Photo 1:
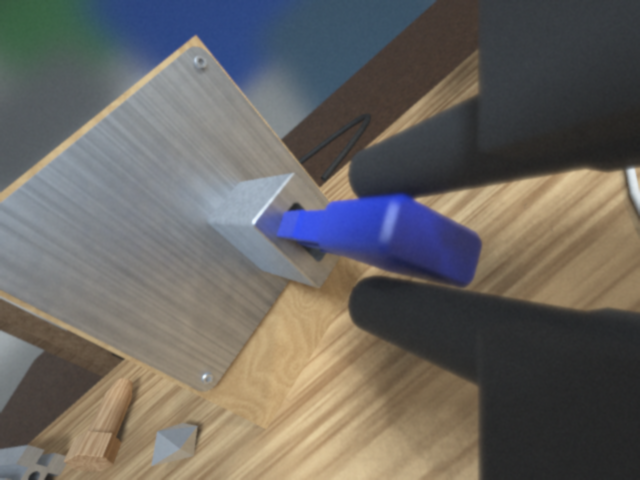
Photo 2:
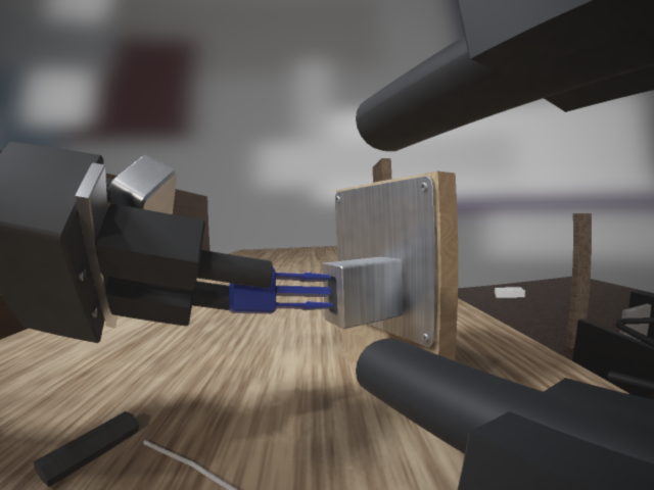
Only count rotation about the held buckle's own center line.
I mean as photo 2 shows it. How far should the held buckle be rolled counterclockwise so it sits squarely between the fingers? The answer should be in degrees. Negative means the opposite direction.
+18

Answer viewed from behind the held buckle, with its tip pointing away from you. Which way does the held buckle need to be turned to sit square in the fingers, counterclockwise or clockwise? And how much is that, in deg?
Counterclockwise, 18°

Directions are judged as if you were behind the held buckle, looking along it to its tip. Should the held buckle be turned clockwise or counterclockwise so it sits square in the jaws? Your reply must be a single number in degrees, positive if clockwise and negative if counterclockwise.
-18

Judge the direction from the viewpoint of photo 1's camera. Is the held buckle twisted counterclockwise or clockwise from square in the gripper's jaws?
Clockwise
